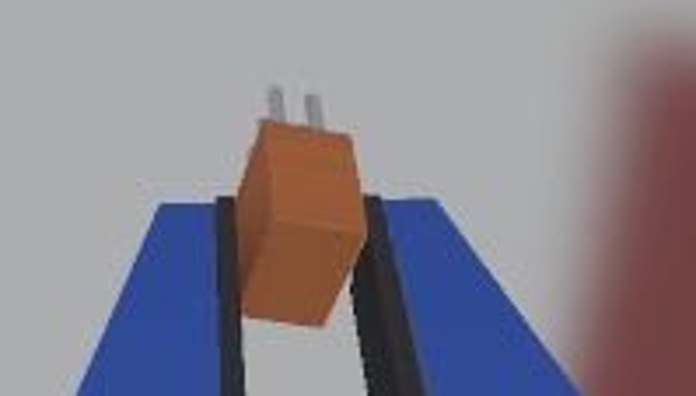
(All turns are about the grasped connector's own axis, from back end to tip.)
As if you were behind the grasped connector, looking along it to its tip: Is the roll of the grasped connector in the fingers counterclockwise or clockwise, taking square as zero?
Clockwise
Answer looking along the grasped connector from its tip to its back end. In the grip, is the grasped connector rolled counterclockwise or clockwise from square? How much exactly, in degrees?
Counterclockwise, 14°
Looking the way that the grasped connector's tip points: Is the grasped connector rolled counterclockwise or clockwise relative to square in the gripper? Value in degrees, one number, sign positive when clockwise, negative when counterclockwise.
14
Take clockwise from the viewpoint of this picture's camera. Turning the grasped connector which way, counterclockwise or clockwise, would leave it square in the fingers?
Counterclockwise
